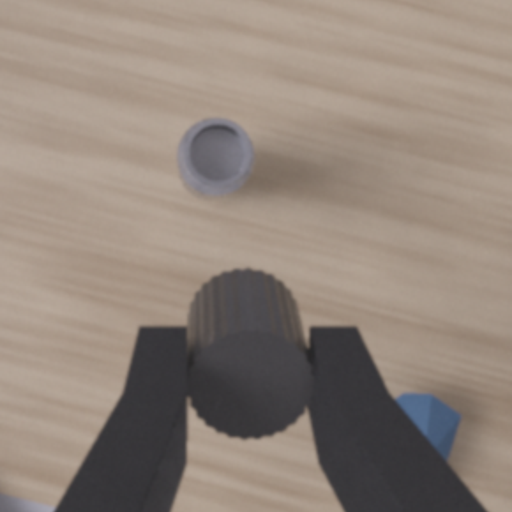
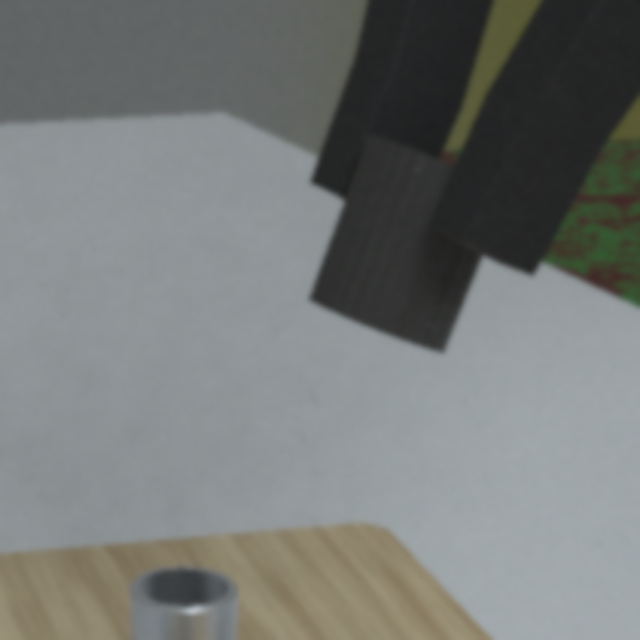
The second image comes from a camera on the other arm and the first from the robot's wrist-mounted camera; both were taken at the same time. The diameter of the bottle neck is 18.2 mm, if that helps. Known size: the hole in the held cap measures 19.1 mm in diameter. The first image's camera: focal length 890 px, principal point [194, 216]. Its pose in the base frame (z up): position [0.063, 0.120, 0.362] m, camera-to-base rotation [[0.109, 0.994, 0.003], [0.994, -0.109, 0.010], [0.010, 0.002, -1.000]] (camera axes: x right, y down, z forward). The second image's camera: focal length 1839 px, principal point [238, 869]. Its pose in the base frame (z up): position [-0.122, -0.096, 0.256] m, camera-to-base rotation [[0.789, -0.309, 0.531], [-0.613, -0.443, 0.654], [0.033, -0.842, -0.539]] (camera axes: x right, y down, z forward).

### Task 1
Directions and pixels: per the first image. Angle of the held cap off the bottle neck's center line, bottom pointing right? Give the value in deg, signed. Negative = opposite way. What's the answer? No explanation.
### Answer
+1

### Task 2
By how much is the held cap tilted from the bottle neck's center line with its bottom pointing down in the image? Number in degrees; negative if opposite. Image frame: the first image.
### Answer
-21

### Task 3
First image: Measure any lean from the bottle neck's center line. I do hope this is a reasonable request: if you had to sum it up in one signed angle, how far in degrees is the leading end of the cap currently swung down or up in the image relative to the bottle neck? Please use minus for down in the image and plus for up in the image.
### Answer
+21°

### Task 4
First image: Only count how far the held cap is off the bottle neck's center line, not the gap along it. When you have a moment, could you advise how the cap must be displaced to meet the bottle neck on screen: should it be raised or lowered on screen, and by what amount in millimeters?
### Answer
Raised, 39 mm

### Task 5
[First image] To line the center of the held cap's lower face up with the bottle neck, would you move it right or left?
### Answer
left

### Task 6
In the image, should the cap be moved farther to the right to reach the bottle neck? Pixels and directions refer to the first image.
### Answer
No
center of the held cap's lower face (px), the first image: [243, 318]
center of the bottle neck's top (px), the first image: [218, 152]
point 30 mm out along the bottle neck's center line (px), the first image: [222, 143]
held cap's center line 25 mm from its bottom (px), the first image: [249, 380]
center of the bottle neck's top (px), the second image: [183, 587]
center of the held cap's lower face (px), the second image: [376, 325]
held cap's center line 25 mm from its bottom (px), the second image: [433, 175]
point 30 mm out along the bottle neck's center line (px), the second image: [186, 411]
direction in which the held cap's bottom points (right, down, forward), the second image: [-0.35, 0.87, 0.34]
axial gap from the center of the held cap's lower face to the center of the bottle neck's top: 38 mm
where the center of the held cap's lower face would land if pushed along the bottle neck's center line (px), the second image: [360, 537]
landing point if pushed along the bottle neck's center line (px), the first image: [233, 301]
